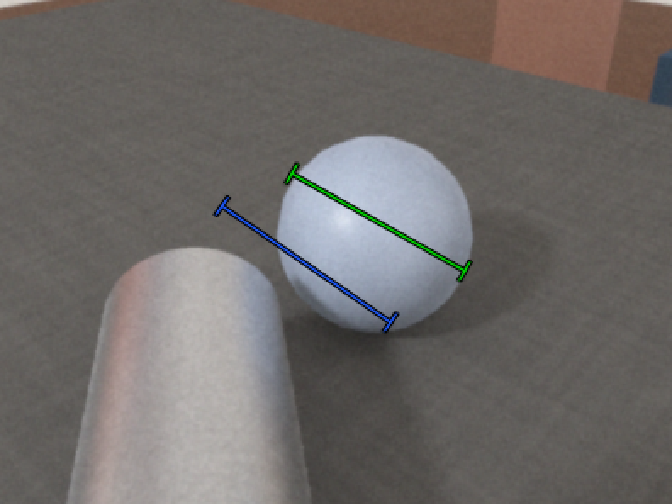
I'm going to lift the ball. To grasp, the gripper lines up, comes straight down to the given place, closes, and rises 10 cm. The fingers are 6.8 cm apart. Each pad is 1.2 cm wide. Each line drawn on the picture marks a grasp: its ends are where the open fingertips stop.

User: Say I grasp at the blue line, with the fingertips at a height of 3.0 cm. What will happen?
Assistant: It slips out as the fingers close.
